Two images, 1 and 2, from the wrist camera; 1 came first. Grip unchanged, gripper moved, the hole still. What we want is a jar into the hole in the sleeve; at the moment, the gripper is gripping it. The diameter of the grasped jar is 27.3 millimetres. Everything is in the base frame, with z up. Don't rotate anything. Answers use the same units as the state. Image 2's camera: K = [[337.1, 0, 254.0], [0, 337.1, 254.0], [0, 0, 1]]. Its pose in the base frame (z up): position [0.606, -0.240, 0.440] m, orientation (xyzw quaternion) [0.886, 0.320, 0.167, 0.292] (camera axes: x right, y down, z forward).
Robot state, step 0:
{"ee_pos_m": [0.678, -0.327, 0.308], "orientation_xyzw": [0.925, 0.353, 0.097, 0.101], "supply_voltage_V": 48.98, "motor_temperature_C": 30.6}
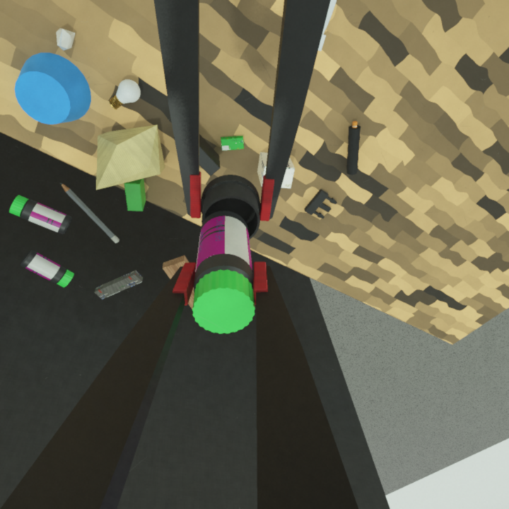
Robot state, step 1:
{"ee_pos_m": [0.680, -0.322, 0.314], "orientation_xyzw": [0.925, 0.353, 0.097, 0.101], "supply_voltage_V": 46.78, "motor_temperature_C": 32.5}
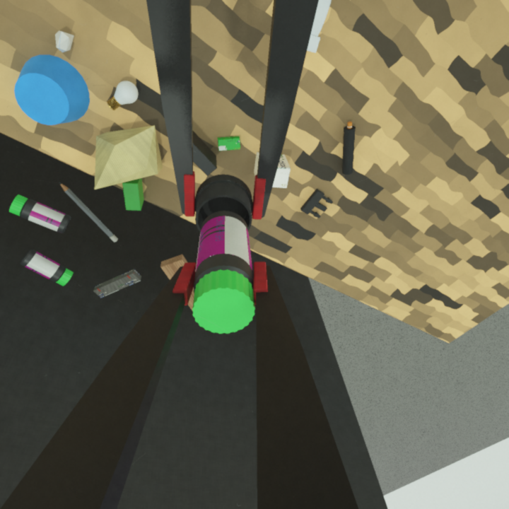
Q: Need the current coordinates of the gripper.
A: [0.680, -0.322, 0.314]
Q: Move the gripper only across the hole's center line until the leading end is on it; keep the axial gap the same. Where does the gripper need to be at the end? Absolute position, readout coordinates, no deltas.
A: [0.678, -0.321, 0.314]
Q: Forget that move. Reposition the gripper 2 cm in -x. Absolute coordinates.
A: [0.660, -0.322, 0.314]
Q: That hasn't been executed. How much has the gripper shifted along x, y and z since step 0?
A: [0.002, 0.005, 0.006]
